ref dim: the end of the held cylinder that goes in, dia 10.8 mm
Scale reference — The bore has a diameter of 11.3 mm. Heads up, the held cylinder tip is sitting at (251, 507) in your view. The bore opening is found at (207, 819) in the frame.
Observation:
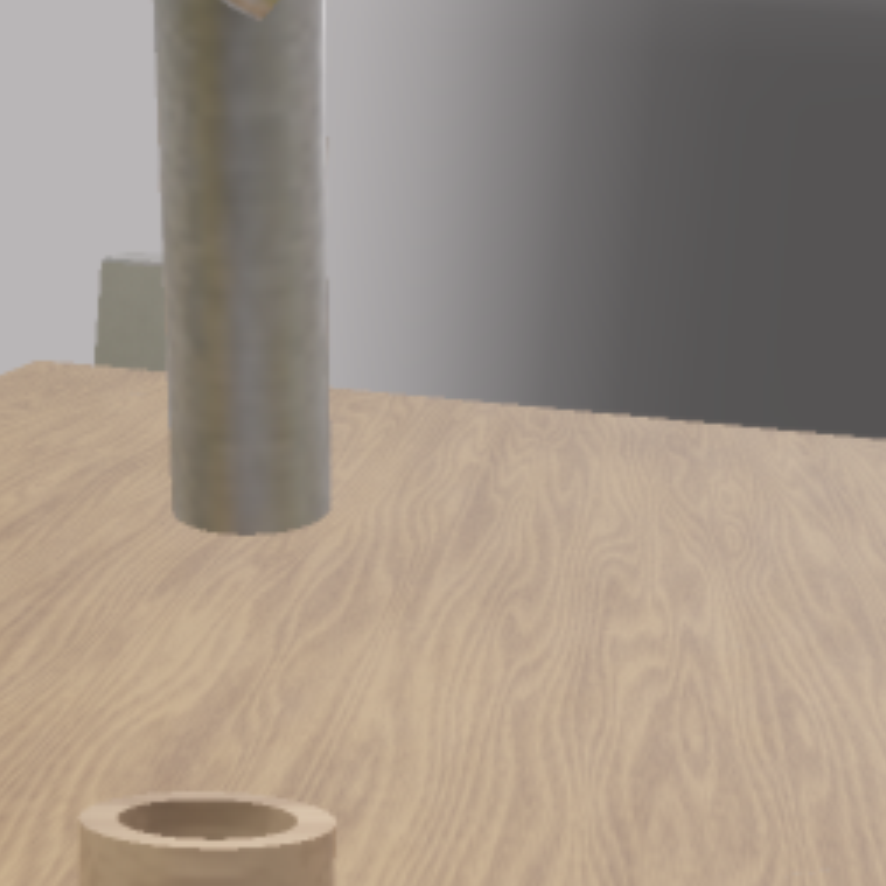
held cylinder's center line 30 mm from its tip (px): (240, 60)
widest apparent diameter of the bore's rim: 180 px
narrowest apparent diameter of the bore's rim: 40 px
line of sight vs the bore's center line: 77°
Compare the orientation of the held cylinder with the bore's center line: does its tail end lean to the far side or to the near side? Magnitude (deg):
near side, 13°
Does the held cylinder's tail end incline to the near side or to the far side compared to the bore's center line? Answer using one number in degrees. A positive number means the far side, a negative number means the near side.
-13
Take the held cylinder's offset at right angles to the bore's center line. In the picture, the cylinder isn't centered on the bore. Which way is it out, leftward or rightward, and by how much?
Rightward, 2.4 mm
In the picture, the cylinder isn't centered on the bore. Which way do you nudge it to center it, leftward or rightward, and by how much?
Leftward, 2.4 mm
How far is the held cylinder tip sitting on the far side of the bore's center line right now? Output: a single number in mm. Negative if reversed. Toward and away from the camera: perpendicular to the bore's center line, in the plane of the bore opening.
21.4
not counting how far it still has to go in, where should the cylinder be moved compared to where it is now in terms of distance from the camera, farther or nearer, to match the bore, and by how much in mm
nearer, 21.4 mm
